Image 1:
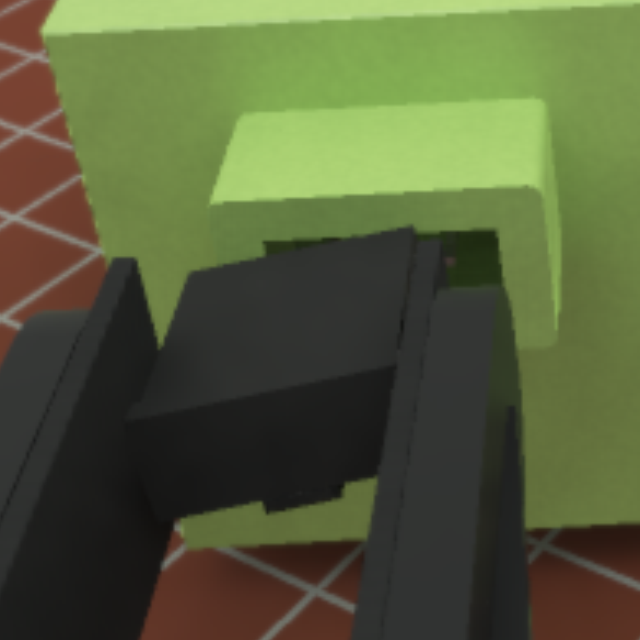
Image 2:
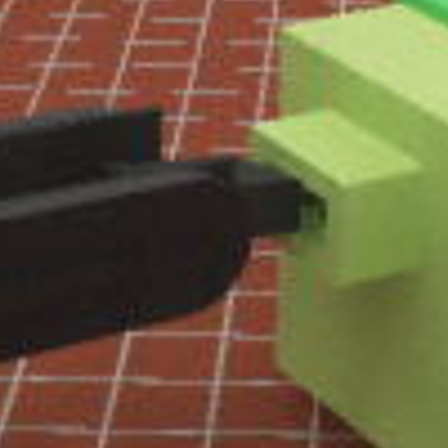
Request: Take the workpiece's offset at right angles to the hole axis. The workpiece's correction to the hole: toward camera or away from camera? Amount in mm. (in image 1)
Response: Toward camera, 1.3 mm.
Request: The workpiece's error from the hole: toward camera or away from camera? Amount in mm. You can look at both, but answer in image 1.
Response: Away from camera, 1.3 mm.
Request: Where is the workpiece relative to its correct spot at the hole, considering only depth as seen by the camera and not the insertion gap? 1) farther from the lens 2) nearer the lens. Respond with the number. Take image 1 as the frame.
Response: 1
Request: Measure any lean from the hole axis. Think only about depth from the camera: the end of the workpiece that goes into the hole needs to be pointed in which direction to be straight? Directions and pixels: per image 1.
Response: Toward the camera
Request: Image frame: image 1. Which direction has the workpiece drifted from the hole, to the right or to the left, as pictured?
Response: It has drifted to the left.
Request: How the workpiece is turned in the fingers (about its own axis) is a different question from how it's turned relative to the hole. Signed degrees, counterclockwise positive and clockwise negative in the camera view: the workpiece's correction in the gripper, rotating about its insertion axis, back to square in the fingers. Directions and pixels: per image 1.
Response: -8°
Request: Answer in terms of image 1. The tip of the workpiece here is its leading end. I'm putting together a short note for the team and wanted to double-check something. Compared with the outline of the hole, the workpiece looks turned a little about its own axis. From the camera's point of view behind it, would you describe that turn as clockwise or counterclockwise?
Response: Counterclockwise
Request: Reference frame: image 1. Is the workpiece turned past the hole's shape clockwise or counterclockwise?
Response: counterclockwise
